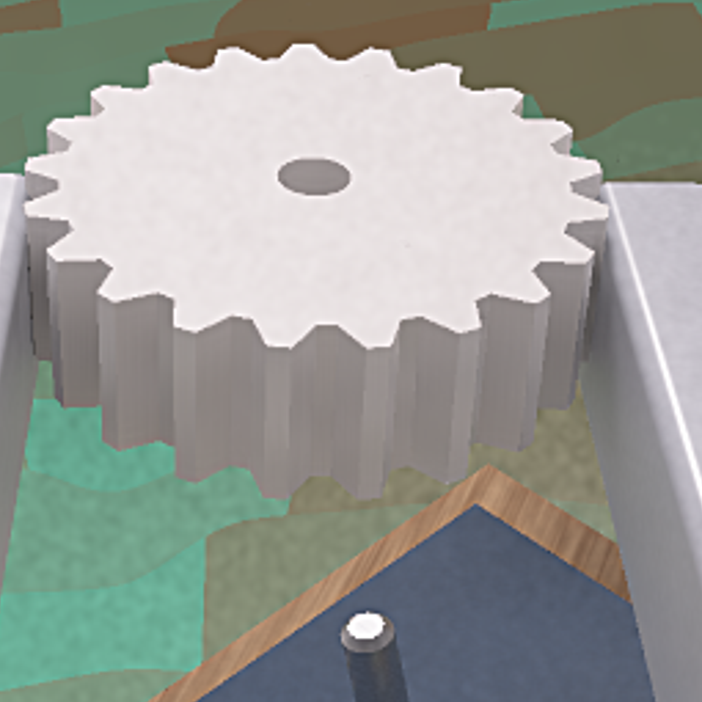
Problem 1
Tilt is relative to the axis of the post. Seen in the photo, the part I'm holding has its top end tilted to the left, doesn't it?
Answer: No

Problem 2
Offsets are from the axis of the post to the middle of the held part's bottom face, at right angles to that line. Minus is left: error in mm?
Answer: 0.9 mm

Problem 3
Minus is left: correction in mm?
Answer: -0.9 mm

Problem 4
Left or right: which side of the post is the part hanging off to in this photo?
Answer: right

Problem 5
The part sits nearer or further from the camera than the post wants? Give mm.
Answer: Nearer, 0.8 mm.

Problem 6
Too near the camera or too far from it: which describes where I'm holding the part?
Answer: Too near the camera.

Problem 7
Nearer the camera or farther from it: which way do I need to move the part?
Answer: Farther from it.
